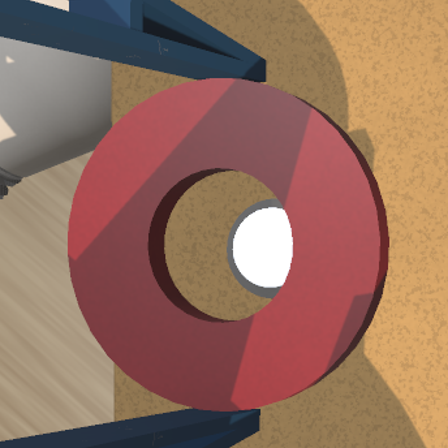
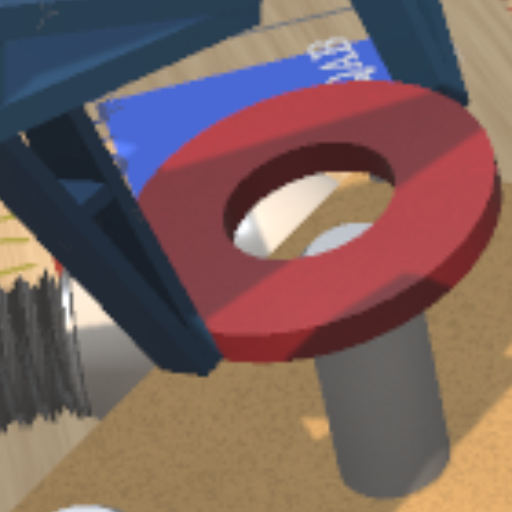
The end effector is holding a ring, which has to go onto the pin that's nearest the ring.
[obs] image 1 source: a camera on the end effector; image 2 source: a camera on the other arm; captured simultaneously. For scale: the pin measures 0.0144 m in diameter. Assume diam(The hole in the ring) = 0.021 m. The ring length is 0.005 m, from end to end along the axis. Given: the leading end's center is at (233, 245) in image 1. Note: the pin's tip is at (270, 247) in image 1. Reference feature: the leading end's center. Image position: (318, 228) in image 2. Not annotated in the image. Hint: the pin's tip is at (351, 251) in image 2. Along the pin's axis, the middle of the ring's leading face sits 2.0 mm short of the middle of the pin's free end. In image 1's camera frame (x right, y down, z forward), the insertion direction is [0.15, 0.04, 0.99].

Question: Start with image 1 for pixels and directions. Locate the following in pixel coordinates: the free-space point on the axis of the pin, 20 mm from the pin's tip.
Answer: (214, 233)

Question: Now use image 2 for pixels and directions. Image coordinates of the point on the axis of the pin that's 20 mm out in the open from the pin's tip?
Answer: (323, 117)

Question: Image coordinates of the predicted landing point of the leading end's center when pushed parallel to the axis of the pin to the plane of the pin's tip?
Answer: (321, 241)

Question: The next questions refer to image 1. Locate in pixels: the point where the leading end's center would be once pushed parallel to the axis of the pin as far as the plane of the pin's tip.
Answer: (239, 247)

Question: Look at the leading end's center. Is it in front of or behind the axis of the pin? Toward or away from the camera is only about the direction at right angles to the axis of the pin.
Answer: Behind

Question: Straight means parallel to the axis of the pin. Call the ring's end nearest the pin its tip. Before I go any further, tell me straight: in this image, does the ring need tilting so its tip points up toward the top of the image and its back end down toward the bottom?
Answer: No

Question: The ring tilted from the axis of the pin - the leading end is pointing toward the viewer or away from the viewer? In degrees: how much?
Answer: 0.9° toward

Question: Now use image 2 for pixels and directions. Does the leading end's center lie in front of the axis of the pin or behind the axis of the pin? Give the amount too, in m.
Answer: 0.0034 m behind

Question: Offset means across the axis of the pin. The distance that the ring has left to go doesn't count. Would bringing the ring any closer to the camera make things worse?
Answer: No

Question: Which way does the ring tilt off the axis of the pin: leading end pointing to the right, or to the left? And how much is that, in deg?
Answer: 4.5° right

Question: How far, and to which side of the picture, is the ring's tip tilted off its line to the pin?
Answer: 4.5° to the right
